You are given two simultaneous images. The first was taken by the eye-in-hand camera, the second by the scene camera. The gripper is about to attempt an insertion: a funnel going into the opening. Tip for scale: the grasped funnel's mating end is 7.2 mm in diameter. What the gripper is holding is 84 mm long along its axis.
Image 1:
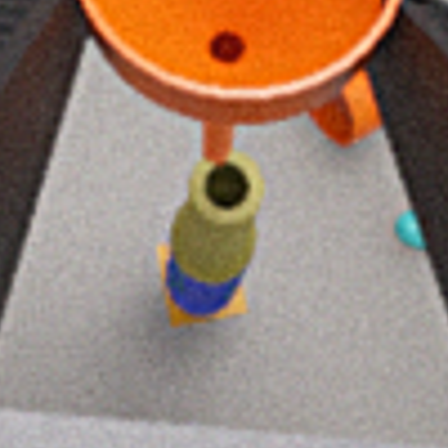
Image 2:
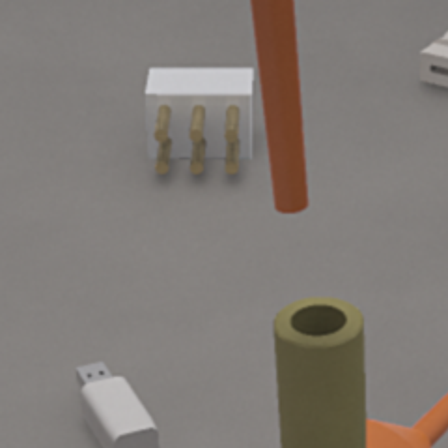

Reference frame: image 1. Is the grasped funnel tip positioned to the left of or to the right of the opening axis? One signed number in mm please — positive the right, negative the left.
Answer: -3.5

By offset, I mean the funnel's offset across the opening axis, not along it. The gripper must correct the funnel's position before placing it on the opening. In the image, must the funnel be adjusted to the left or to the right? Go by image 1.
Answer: To the right

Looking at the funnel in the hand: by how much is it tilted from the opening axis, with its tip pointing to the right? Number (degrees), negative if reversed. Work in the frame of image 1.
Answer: 1

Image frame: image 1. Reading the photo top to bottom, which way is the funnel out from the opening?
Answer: Toward the top

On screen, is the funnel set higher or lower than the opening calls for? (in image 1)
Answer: higher

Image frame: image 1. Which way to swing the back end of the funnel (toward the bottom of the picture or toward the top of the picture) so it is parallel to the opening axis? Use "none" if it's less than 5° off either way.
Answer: none

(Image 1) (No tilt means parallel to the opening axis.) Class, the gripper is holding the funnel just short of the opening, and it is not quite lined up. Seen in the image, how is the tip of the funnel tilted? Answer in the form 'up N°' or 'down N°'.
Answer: down 2°
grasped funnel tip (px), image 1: (216, 149)
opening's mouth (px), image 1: (226, 185)
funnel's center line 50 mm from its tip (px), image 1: (227, 46)
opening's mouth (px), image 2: (318, 320)
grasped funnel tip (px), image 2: (291, 205)
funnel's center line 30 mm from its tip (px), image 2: (275, 35)
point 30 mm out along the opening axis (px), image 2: (311, 166)
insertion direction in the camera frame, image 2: [0.08, 0.79, 0.60]
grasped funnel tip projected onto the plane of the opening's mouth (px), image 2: (297, 323)
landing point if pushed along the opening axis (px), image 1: (209, 180)

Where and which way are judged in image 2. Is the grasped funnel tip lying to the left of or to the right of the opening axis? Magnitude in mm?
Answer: left, 3.6 mm

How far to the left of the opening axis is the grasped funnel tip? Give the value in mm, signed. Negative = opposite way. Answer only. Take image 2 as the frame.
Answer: 3.6
